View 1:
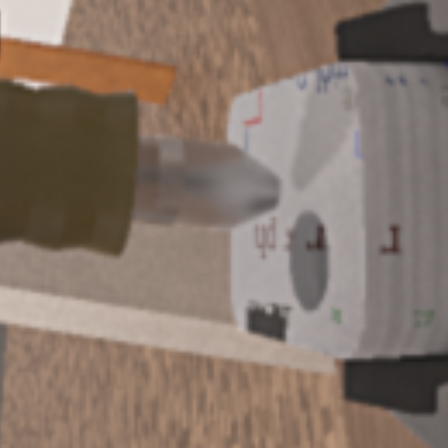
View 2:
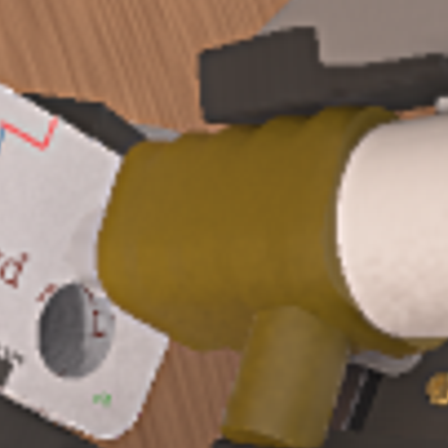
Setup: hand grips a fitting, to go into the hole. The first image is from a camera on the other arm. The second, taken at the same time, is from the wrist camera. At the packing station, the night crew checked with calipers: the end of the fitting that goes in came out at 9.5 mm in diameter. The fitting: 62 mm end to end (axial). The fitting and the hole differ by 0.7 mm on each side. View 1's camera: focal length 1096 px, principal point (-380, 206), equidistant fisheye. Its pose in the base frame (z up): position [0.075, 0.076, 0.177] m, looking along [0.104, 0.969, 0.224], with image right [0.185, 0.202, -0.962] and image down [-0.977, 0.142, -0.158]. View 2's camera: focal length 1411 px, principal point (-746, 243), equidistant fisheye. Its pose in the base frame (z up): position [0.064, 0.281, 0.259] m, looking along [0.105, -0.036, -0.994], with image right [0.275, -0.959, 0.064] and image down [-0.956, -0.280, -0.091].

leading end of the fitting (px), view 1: (274, 192)
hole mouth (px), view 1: (308, 260)
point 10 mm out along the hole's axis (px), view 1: (224, 263)
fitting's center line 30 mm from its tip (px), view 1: (13, 165)
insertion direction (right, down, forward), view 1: [0.98, -0.02, -0.20]
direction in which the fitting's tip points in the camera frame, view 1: [0.96, 0.10, -0.25]
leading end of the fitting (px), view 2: (79, 253)
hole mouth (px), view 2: (76, 330)
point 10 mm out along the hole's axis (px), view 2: (127, 343)
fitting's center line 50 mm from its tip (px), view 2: (411, 228)
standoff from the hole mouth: 2.0 mm
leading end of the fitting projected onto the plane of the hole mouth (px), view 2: (69, 252)
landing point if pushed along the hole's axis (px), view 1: (290, 192)
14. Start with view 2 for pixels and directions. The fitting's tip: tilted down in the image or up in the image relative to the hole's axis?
down
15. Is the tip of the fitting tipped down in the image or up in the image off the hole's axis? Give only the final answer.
down
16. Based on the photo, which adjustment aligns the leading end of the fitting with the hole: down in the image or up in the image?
down
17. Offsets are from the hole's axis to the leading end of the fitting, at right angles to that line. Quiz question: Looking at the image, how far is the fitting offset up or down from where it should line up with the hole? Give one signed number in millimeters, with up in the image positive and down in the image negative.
+8.2 mm
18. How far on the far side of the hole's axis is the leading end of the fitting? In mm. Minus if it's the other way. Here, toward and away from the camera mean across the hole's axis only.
-3.0
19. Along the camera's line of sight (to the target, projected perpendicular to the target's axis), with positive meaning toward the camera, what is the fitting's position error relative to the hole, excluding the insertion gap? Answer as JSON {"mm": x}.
{"mm": 3.0}
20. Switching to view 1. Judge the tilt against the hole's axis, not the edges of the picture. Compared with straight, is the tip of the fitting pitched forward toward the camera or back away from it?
The tip is pitched forward toward the camera.
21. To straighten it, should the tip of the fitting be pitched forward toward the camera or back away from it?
The tip should be pitched back away from the camera.
